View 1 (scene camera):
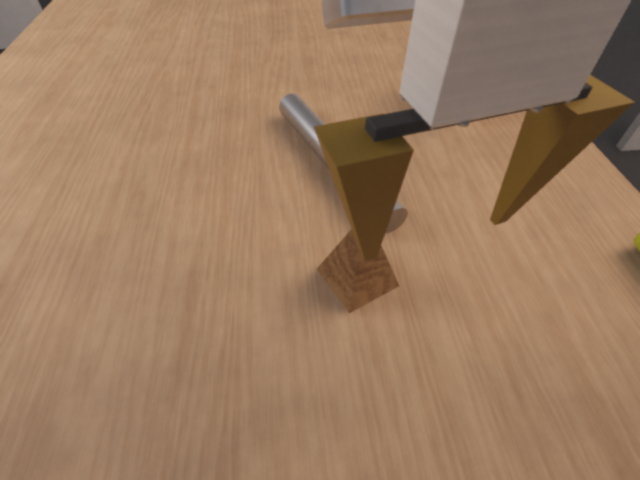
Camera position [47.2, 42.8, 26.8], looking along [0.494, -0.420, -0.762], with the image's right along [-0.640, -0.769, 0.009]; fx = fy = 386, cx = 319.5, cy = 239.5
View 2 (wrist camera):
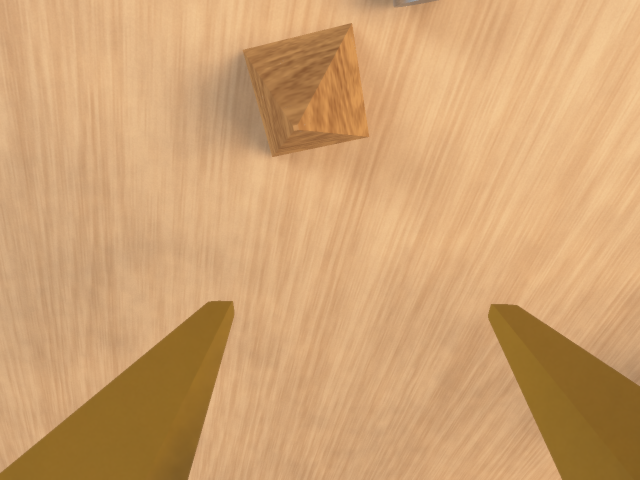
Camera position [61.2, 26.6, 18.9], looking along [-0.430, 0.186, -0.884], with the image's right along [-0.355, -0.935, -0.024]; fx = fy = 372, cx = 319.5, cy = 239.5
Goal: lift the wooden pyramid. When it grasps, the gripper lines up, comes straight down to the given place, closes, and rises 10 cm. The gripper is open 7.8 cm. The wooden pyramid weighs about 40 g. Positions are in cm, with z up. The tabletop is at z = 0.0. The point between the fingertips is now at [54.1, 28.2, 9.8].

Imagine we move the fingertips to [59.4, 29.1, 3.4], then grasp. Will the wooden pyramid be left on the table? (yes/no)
no
